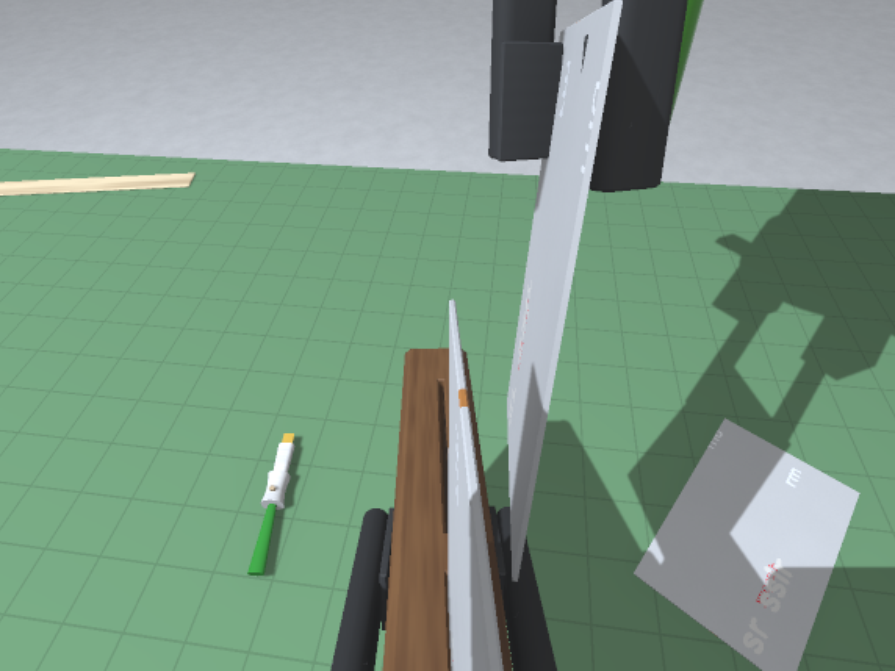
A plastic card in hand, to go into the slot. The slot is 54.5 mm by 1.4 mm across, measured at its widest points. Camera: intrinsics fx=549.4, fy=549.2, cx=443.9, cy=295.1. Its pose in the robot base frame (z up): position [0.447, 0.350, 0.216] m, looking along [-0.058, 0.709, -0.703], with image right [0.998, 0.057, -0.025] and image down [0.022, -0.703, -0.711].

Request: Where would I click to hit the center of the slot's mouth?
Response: x=444, y=440
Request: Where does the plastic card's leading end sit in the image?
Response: x=510, y=472
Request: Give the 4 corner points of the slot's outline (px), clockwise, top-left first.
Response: x=438, y=381, x=443, y=381, x=452, y=527, x=445, y=527
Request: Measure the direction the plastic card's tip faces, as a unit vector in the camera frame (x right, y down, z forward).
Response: [-0.08, 0.92, 0.39]
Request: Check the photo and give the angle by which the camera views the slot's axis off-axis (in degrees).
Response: 53
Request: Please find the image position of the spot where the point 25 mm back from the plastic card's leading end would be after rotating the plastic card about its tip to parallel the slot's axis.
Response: x=516, y=369
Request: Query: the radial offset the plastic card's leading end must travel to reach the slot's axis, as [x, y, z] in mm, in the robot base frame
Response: [-14.9, 11.3, -4.6]
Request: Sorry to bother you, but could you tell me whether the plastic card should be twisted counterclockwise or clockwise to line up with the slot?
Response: Counterclockwise
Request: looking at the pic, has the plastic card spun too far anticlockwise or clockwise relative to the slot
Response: clockwise
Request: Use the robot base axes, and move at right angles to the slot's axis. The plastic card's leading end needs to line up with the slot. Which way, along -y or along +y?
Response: +y
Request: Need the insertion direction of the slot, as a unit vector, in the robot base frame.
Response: [0.00, -0.38, -0.93]
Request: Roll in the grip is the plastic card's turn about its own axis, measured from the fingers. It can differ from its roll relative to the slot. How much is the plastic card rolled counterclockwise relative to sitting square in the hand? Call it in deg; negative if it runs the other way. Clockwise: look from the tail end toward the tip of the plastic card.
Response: -27
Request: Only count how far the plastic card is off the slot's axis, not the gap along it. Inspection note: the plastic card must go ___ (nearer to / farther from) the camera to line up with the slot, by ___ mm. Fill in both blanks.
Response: Farther from, 12 mm
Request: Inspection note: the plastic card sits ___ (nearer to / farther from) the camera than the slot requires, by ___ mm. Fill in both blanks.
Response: Nearer to, 12 mm
